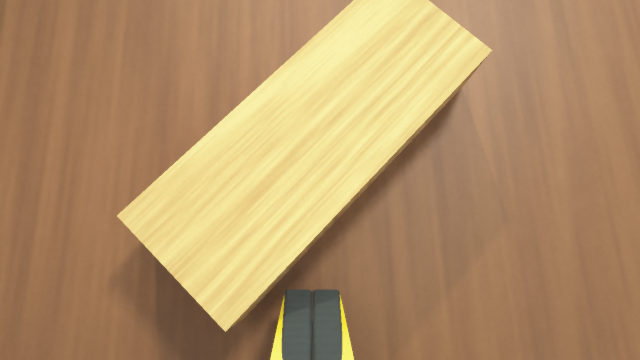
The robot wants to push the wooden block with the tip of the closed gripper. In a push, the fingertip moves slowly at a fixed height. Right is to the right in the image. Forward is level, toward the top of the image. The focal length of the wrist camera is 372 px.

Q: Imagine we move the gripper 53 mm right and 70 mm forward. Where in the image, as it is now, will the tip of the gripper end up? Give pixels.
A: [457, 99]

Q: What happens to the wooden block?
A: It slides along with almost no turn.
